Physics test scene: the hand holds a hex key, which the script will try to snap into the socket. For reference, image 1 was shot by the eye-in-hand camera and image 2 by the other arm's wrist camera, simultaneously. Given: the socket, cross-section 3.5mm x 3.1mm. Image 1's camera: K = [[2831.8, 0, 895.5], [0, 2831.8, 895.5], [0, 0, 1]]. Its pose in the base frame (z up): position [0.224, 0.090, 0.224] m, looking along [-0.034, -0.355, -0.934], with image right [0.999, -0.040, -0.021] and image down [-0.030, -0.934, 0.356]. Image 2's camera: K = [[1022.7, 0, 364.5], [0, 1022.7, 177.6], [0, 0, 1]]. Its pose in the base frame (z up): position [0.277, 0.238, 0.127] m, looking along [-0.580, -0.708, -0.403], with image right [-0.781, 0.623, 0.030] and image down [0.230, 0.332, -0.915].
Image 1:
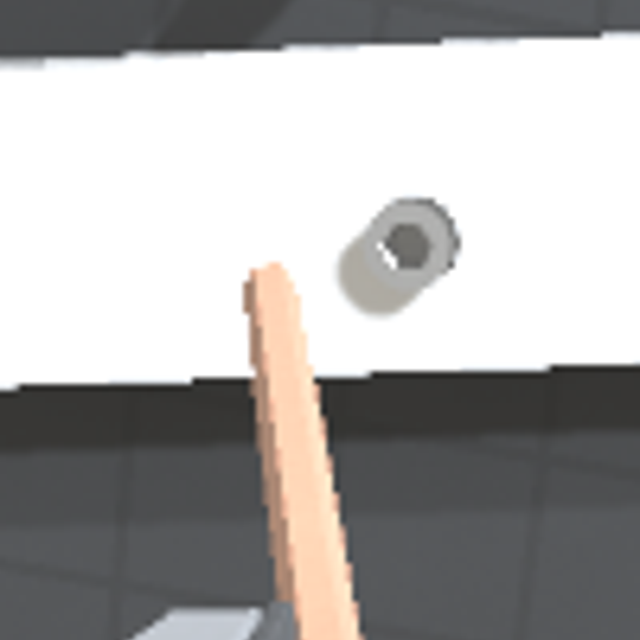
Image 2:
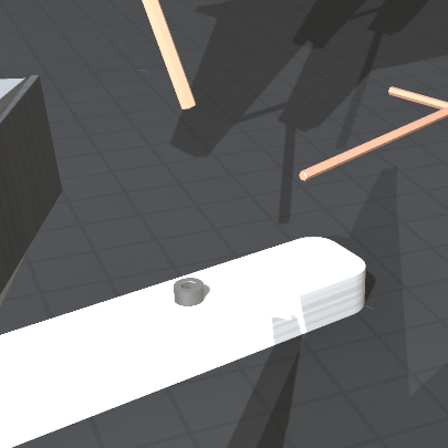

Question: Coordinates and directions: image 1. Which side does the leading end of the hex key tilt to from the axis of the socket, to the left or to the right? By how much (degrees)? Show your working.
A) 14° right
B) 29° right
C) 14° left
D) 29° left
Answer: Leading end at (269, 286)
30 mm back along its center line: (295, 460)
If it were straight, that would be at (129, 381)
The difference has a component of 152.3 px to the right
At about 20.21 px/mm, that's 152.3 / 20.21 = 7.5 mm
Its back end leans asin(7.5 / 30) = 14° that way, so its leading end points to the left
Answer: C
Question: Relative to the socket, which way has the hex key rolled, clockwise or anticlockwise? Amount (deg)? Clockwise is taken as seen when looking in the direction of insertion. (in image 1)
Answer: Hard to tell from this view: probably between 13° clockwise and 16° anticlockwise. A closer look or another angle would help.
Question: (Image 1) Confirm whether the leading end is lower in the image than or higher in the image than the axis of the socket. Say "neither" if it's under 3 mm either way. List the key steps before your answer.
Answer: Leading end at (269, 286), socket at (407, 246)
Gap along the axis ≈ 42.8 mm
Pushed straight in, it lands at (403, 195)
Its miss has a component of 51.5 px toward the top of the picture
Scale that way ≈ 13.99 px/mm
Offset = 51.5 / 13.99 = 3.7 mm
Answer: higher
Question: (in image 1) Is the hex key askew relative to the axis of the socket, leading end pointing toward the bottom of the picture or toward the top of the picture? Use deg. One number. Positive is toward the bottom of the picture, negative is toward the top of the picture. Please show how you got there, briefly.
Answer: Leading end at (269, 286)
30 mm back along its center line: (295, 460)
If it were straight, that would be at (129, 381)
The difference has a component of 83.6 px toward the bottom of the picture
At about 20.27 px/mm, that's 83.6 / 20.27 = 4.1 mm
Its back end leans asin(4.1 / 30) = 8° that way, so its leading end points toward the top of the picture
Answer: -8
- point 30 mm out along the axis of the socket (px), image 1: (320, 313)
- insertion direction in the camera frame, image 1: [0.02, -0.36, 0.93]
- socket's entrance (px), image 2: (188, 284)
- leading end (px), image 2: (189, 106)
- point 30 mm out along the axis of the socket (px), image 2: (182, 159)
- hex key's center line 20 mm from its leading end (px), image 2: (154, 13)
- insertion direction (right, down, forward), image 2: [-0.03, 0.91, 0.40]
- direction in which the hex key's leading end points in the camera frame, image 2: [0.25, 0.87, 0.42]
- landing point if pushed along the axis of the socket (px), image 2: (196, 291)
